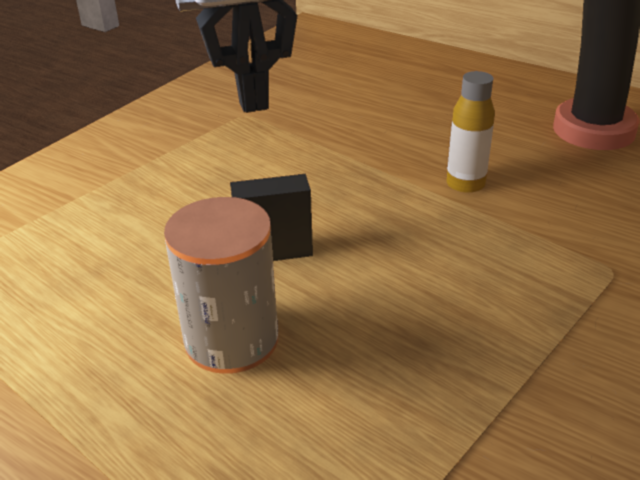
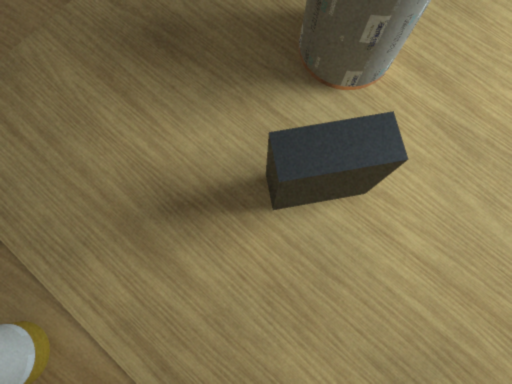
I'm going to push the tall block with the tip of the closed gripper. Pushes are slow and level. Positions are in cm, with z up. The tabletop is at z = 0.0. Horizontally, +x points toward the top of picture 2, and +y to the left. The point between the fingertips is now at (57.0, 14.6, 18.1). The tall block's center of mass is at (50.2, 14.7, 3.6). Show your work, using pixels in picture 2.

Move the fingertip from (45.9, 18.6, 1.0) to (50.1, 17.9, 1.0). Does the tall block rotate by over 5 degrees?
Center of mass: (324, 167)
Path: (259, 242) to (269, 180)
Looking along the push, its line passes 3.2 cm left of the center of mass.
Pushing on the left turns it clockwise.
Answer: Yes
